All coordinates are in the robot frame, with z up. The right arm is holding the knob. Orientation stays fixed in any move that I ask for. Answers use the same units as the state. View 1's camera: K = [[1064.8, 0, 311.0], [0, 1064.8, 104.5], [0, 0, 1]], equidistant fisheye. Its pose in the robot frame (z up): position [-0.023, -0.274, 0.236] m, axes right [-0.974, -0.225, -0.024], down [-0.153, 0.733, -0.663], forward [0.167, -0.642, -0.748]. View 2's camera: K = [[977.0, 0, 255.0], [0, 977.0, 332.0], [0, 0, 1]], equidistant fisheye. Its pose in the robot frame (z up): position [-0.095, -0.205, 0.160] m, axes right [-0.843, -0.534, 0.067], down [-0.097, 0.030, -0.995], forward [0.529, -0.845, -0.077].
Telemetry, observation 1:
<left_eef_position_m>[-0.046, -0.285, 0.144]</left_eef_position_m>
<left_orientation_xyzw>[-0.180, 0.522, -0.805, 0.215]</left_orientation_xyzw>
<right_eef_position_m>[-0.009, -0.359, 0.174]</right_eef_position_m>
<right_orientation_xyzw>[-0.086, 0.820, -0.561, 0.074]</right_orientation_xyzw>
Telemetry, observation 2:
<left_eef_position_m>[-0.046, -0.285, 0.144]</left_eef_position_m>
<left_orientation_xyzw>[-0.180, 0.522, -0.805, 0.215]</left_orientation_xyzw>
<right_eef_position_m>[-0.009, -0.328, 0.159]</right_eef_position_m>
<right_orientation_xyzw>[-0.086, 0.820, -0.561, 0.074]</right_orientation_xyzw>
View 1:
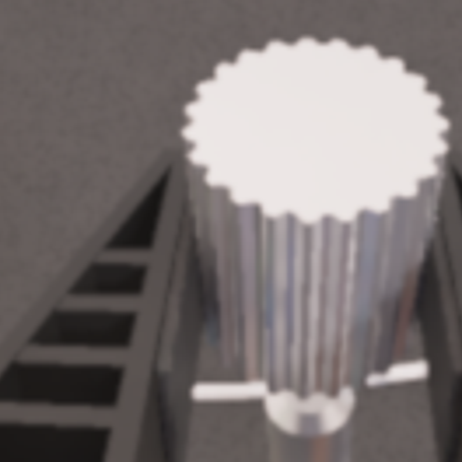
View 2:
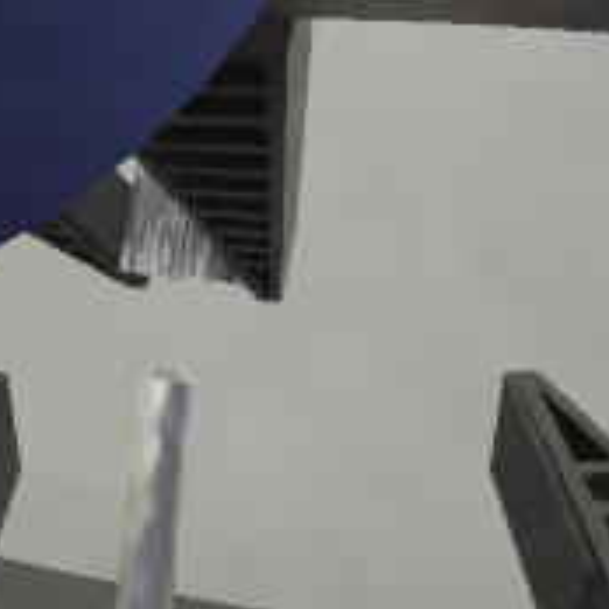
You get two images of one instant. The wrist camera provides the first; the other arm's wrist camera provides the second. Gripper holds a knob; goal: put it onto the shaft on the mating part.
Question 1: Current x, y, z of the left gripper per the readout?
[-0.046, -0.285, 0.144]
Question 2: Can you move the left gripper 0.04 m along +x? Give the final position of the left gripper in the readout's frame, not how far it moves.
[-0.006, -0.285, 0.144]
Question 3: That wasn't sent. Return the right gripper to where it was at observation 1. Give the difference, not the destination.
[0.000, -0.031, 0.015]
